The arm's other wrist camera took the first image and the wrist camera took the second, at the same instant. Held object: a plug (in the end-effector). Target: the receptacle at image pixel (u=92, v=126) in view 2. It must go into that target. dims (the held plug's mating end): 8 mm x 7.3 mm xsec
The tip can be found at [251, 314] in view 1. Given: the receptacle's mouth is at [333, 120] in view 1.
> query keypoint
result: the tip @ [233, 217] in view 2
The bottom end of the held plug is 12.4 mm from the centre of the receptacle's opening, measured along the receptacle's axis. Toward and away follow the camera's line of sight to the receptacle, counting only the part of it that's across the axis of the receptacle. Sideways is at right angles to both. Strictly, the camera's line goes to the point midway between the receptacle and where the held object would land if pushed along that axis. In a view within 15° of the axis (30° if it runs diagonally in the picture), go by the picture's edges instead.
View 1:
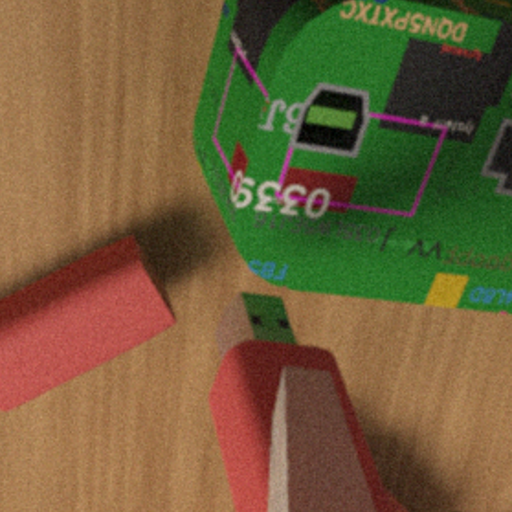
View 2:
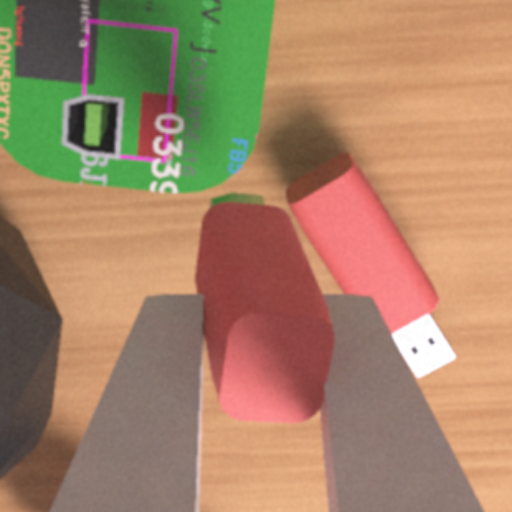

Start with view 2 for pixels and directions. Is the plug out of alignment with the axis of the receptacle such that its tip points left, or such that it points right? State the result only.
Left
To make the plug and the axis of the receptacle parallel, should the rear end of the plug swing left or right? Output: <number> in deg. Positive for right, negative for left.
-6
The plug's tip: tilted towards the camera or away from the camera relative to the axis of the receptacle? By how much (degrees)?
0°
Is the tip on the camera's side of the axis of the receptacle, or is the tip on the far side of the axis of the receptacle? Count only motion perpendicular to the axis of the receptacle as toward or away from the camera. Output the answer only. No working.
Far side
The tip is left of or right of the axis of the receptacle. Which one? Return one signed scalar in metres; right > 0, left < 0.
0.0233
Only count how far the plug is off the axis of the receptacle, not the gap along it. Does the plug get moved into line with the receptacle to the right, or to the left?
left
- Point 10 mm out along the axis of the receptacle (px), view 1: [357, 155]
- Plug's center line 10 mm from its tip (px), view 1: [267, 367]
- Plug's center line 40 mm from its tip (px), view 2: [272, 353]
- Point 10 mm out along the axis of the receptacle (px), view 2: [83, 144]
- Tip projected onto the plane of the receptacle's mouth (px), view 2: [232, 190]
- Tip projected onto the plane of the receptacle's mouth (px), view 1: [229, 264]
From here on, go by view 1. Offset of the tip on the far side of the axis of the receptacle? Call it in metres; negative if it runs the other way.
0.0114
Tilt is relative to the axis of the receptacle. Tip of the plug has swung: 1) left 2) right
2
